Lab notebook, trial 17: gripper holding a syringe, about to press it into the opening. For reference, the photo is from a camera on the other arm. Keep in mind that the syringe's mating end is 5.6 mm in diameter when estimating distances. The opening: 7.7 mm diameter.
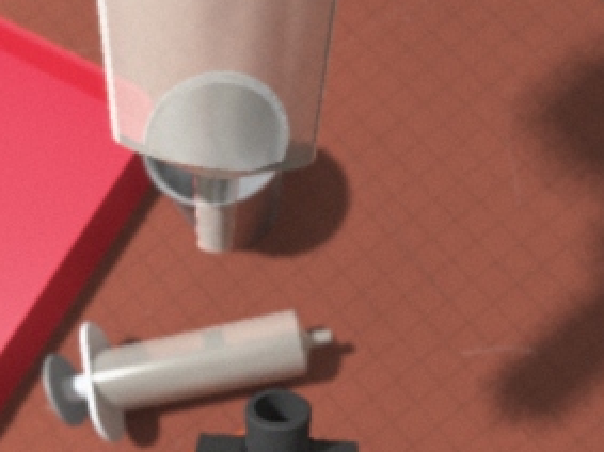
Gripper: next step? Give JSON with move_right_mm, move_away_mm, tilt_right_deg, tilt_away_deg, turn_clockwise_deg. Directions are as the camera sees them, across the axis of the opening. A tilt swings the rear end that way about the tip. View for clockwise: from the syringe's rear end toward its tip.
{"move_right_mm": 8.5, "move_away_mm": -7.9, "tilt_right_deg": -6, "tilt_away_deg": 1, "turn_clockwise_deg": 0}
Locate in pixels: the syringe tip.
(215, 246)
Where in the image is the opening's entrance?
(278, 407)
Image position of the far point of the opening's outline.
(276, 393)
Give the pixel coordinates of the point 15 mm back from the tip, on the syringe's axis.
(217, 109)
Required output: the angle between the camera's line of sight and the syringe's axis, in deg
70
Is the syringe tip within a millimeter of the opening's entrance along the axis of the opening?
No
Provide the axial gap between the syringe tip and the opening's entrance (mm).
21.5
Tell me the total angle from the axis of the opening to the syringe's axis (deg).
6
